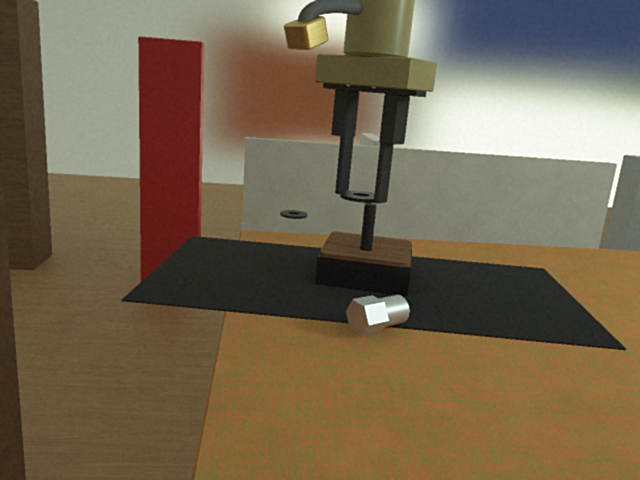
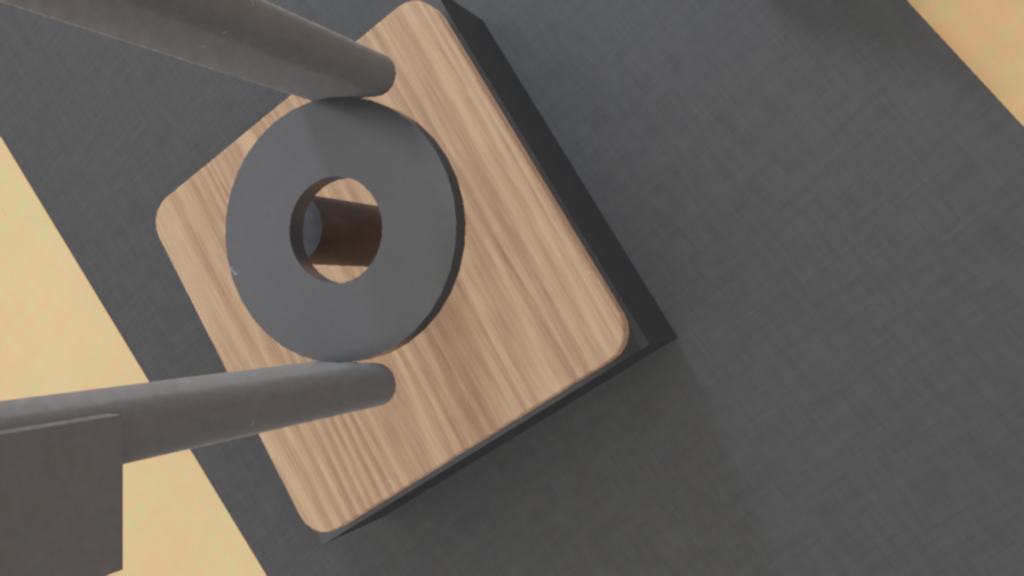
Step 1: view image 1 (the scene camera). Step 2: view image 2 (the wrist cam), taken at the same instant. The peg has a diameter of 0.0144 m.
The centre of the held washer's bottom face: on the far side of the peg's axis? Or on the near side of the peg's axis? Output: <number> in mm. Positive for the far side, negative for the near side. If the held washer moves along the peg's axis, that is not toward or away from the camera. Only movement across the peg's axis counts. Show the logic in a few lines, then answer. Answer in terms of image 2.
Image 2: leading end at [347, 231], peg at [291, 228]
Image 1: leading end at [360, 198], peg at [370, 204]
Let g be the gap along the axis, d the offset away from image 2's camera, and s the offset downward in image 2
s ≈ -0.5 mm
In image 2 it looks -10.1 mm out along the axis: 0.56 g + 0.83 d = -10.1
In image 1 it looks 5.8 mm out along the axis: 0.98 g + 0.15 d + 0.13 s = 5.8
Solving: g = 8.8 mm, d = -18.1 mm
=> -18.1
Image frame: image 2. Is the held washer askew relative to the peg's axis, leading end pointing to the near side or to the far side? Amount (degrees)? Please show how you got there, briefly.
If it were straight, the held washer would be seen about 31° from end-on
It's seen about 31° from end-on
Its rear end leans 31 - 31 = 0°
=> 0°
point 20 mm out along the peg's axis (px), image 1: [372, 187]
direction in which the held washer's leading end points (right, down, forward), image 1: [-0.08, 0.96, 0.27]
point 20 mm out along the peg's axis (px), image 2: [227, 221]
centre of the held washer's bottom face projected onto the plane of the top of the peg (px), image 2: [371, 233]
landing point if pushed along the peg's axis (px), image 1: [360, 205]
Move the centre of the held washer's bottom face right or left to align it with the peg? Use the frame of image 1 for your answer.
right
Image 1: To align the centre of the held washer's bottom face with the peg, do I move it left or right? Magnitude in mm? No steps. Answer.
11.9 mm right
